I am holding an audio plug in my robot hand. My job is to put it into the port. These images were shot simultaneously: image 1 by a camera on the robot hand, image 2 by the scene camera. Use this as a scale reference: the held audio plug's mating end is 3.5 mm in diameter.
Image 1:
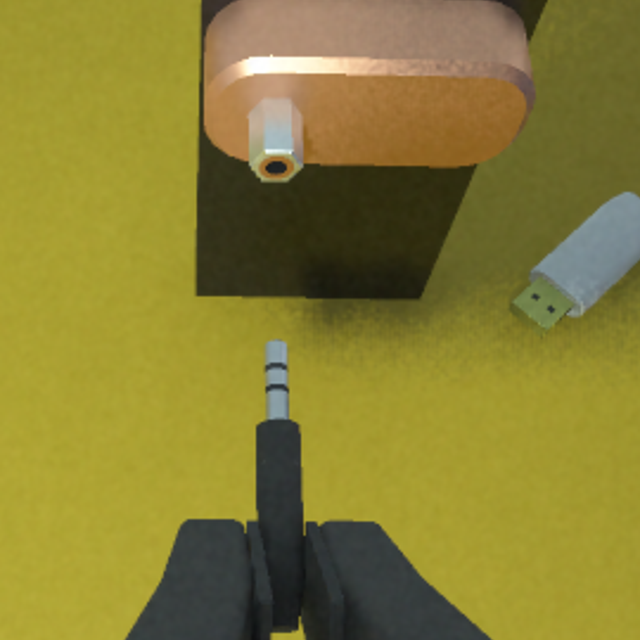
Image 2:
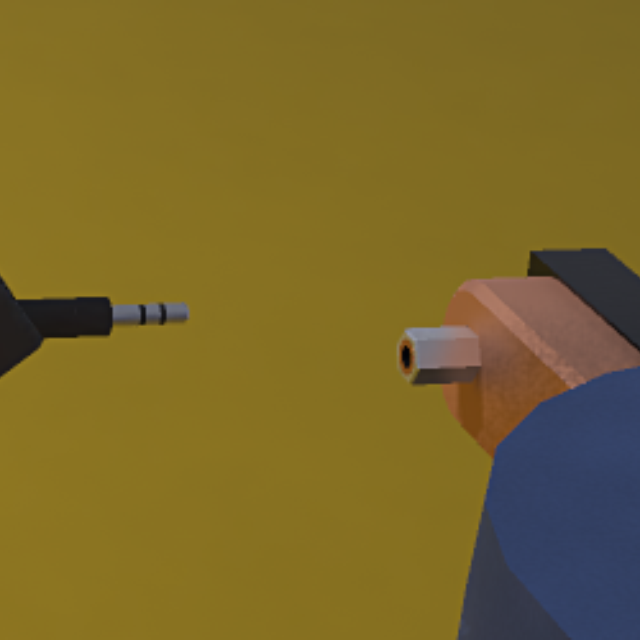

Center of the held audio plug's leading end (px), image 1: [275, 343]
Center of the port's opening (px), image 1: [276, 167]
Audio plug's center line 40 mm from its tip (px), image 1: [282, 604]
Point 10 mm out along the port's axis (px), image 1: [277, 214]
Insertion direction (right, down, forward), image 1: [0.01, -0.92, 0.40]
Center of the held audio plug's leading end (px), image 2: [186, 313]
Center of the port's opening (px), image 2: [406, 356]
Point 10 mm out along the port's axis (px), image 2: [352, 359]
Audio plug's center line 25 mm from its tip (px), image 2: [42, 318]
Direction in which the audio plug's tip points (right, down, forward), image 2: [0.95, -0.01, 0.31]
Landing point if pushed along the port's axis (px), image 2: [409, 304]
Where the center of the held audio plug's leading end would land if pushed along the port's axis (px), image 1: [270, 132]
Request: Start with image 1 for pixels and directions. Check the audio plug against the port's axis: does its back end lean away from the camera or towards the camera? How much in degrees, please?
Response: 0°
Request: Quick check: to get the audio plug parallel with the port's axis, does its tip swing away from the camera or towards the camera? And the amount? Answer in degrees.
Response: 0°
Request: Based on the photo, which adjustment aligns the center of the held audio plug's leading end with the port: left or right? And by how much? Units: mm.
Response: Right, 0.9 mm
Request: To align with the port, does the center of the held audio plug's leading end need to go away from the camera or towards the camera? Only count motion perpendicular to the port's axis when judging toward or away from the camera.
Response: Away
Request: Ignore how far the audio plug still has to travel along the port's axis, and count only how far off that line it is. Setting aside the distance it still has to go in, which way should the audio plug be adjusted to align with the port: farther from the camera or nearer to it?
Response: Farther
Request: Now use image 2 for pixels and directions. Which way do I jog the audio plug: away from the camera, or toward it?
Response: away
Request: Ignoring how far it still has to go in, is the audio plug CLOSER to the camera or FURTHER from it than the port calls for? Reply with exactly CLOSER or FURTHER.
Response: CLOSER
